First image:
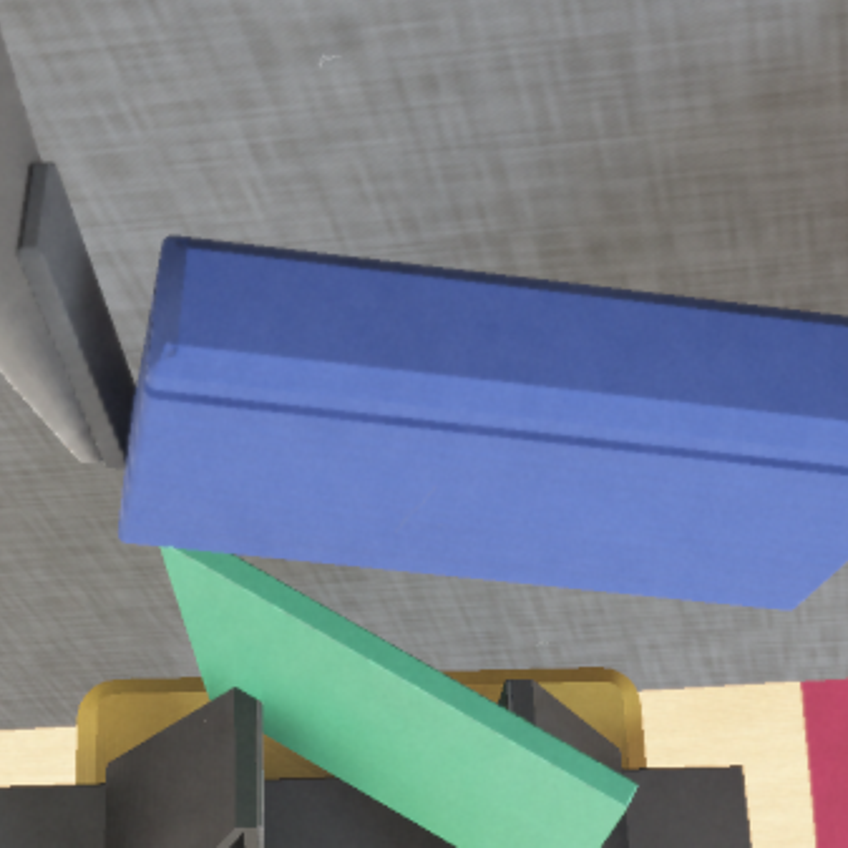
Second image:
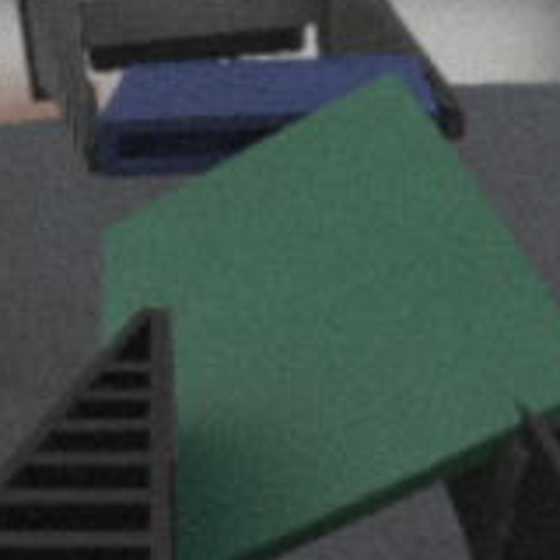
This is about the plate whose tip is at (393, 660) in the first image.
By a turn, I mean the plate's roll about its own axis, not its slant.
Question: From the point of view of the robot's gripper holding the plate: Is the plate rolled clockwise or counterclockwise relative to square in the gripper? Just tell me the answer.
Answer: counterclockwise
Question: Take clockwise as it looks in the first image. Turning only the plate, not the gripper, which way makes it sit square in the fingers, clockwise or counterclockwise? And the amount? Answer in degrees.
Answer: counterclockwise, 31.7 deg
